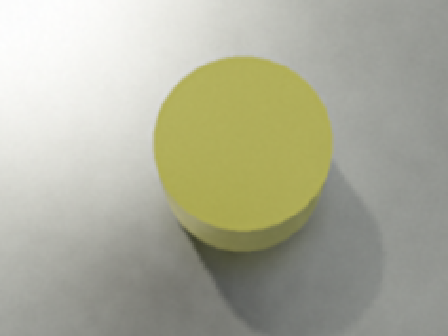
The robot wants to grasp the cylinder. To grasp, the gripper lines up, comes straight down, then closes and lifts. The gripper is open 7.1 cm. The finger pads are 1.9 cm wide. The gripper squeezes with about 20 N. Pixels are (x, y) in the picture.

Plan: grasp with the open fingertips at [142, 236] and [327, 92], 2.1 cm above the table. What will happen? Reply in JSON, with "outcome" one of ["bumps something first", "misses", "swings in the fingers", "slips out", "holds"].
{"outcome": "holds"}
